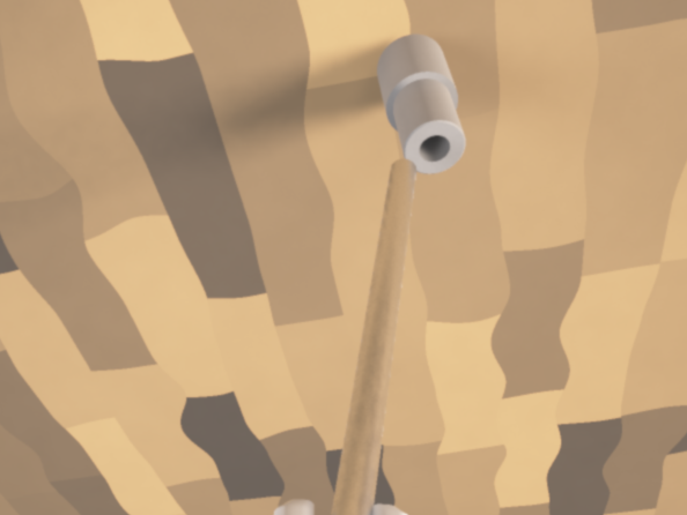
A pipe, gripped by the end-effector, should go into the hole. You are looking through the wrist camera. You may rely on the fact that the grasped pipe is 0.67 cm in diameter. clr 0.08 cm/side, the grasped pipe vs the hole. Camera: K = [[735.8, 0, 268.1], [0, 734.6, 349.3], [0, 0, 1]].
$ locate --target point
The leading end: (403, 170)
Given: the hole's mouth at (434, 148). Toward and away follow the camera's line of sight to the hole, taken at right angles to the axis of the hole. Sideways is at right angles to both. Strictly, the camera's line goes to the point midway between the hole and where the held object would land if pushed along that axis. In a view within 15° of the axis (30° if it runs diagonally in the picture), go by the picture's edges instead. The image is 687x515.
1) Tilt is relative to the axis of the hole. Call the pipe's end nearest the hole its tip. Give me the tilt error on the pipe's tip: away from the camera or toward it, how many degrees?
Away from the camera, 5°

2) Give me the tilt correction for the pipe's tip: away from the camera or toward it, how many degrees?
Toward the camera, 5°

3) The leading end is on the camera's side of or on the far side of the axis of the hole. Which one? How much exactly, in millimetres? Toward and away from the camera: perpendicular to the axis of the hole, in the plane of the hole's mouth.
Camera's side, 4 mm

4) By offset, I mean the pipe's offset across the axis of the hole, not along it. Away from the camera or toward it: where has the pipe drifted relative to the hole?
Toward it

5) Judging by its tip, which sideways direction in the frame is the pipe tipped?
Right

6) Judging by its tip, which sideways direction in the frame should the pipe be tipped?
Left

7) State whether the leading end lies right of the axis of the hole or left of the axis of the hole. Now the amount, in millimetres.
Left, 9 mm

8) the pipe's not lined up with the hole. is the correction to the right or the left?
to the right
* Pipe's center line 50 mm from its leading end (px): (383, 303)
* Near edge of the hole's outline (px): (431, 136)
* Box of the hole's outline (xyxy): [419, 135, 450, 161]
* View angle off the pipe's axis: 34 deg
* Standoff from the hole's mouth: 10 mm
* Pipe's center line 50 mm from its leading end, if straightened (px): (435, 306)
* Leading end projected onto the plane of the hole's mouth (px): (398, 147)
